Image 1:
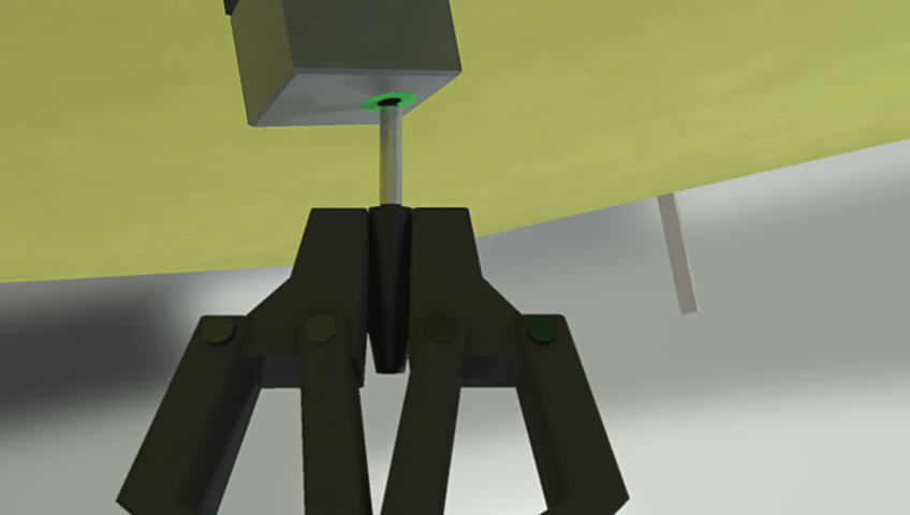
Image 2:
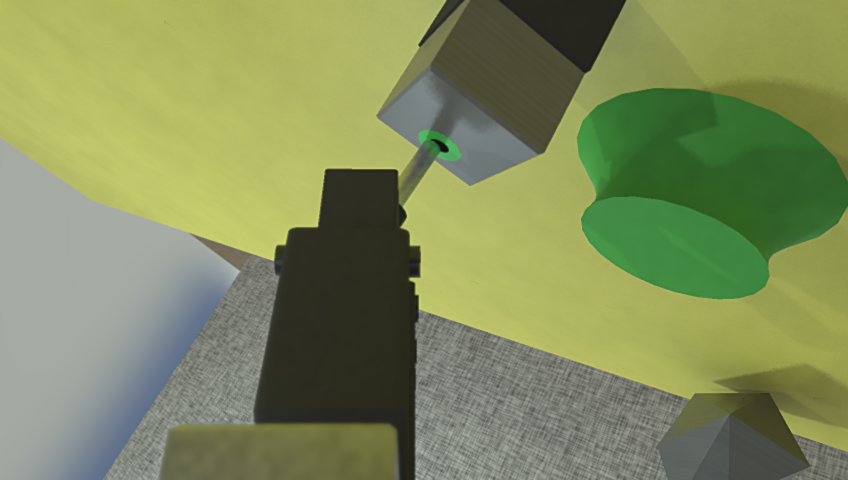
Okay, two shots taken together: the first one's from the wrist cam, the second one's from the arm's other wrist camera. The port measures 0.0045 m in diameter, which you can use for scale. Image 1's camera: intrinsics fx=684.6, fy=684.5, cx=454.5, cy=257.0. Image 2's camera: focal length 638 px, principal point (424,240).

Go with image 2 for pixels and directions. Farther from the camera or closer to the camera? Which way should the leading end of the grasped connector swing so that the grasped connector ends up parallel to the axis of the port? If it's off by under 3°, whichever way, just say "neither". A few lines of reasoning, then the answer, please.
Leading end at (433,145)
10 mm back along its center line: (409,179)
If it were straight, that would be at (410,184)
The difference has a component of 3.2 px closer to the camera
At about 1.92 px/mm, that's 3.2 / 1.92 = 1.7 mm
Its back end leans asin(1.7 / 10) = 10° that way, so its leading end points farther from the camera
So: closer
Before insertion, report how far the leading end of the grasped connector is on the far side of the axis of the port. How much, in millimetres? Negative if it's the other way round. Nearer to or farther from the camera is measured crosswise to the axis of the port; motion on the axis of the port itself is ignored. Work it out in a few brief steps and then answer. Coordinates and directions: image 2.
Image 2: leading end at (433,145), port at (439,145)
Image 1: leading end at (391,105), port at (389,101)
Let g be the gap along the axis, d the offset away from image 2's camera, and s the offset to the right in image 2
s ≈ -1.2 mm
In image 2 it looks 0.6 mm out along the axis: 0.89 g + 0.45 d = 0.6
In image 1 it looks 0.2 mm across the axis (right is positive): 0.96 d + 0.27 s = 0.2
Solving: g = 0.4 mm, d = 0.5 mm
So: 0.5
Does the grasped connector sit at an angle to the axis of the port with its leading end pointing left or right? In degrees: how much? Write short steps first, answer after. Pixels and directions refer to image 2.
Leading end at (433,145)
10 mm back along its center line: (409,179)
If it were straight, that would be at (410,184)
The difference has a component of 3.0 px left
At about 5.04 px/mm, that's 3.0 / 5.04 = 0.6 mm
Its back end leans asin(0.6 / 10) = 3° that way, so its leading end points right
So: right, 3°
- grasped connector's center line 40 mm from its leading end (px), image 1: (390,336)
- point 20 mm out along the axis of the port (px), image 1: (409,214)
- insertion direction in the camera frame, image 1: [-0.18, -0.98, 0.06]
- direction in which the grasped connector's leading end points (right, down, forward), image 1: [0.00, -1.00, 0.06]
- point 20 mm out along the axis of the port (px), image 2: (392,225)
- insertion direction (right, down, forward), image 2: [0.46, -0.83, 0.32]
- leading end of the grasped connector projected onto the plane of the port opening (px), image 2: (433,143)
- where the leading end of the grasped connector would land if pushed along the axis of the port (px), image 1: (390,103)
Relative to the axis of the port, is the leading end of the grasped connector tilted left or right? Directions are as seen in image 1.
right
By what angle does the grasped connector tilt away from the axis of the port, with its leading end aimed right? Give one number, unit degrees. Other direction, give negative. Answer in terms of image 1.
10
